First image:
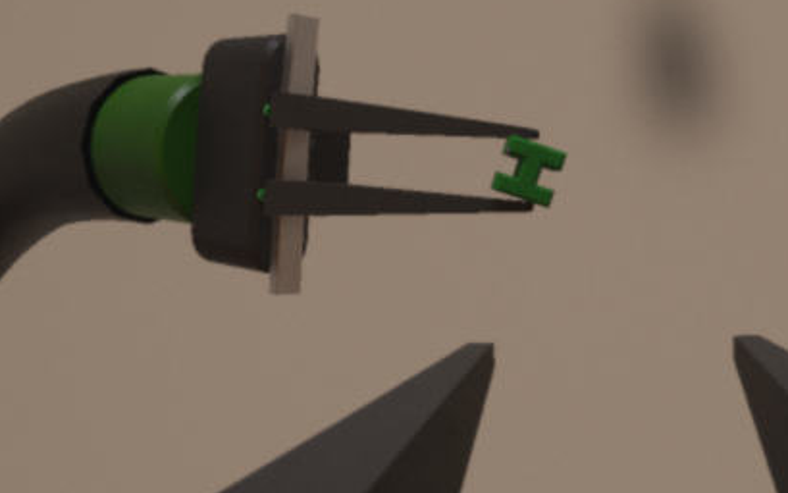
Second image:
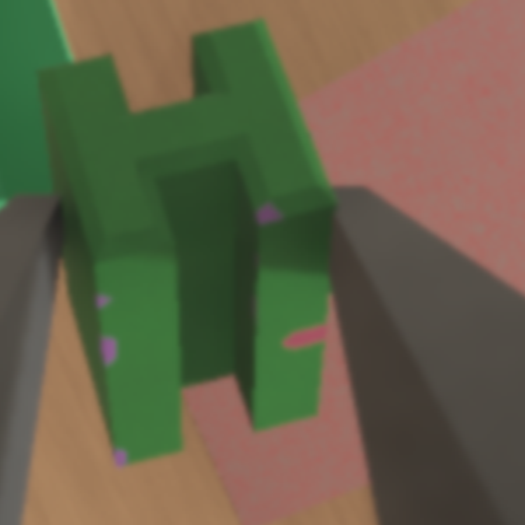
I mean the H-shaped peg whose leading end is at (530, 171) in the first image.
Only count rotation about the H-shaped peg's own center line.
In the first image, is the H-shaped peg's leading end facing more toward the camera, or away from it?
Toward

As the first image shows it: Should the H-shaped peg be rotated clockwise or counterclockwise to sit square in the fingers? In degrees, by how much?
Counterclockwise, 15°

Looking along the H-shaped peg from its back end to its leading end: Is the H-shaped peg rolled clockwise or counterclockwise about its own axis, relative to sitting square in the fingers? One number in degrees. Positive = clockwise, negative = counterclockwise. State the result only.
-15

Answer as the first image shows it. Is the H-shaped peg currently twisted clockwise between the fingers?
Yes
